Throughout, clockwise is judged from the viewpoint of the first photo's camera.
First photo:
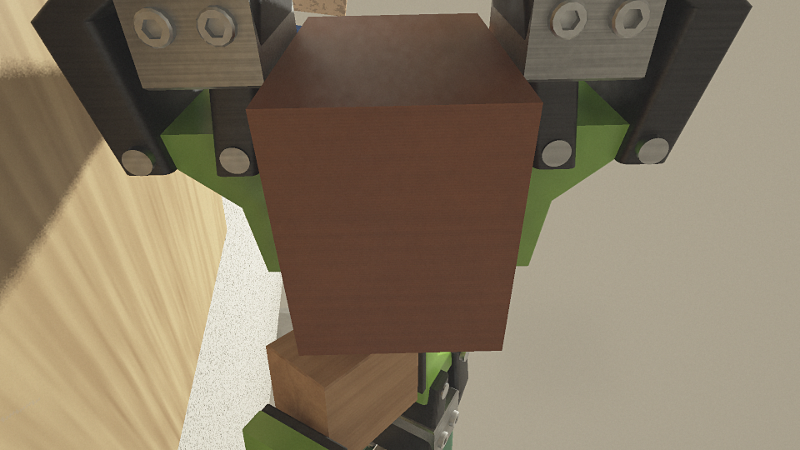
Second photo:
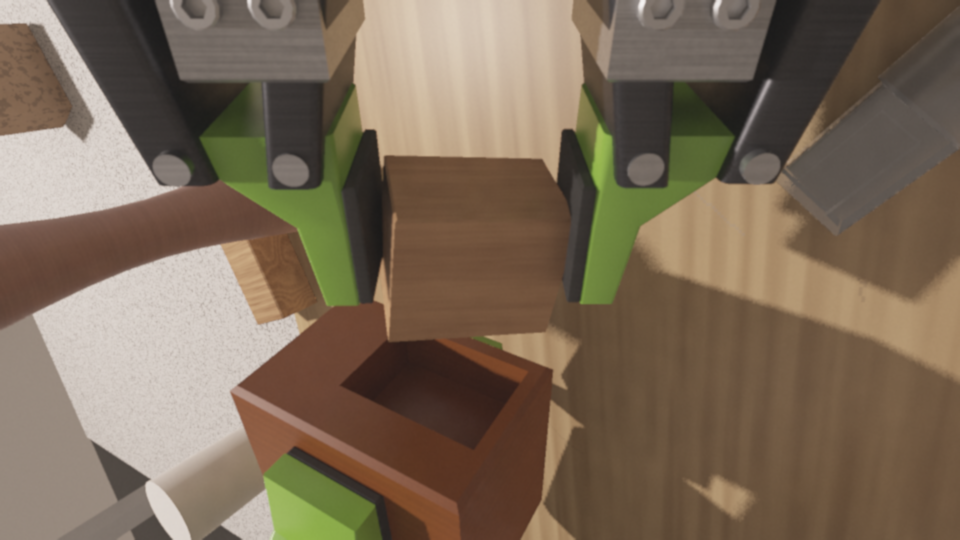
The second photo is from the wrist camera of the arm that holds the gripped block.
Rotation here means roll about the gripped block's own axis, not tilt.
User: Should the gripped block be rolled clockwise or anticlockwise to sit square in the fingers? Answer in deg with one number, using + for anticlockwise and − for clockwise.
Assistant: +11
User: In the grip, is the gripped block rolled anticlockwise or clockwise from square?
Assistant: clockwise
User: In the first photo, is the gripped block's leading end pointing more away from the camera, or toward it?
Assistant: toward
